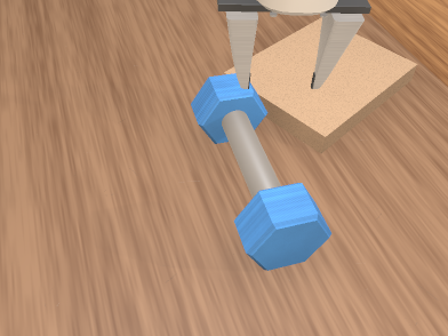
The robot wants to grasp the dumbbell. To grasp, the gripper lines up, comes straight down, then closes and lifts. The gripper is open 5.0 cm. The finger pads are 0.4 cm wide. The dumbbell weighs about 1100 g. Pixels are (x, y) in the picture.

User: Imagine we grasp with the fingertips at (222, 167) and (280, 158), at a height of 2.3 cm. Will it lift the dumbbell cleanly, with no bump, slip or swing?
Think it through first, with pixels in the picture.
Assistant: Way in: clear.
The fingers overlap it by 1.7 cm from their tips.
Width at the pads: 2.3 cm
Once gripped, the pads press on it head-on.
Weight: about 1100 g
Center of mass: (252, 160), 0.3 cm horizontally from the middle of where it's gripped
The pads can hold that.
Answer: Yes.
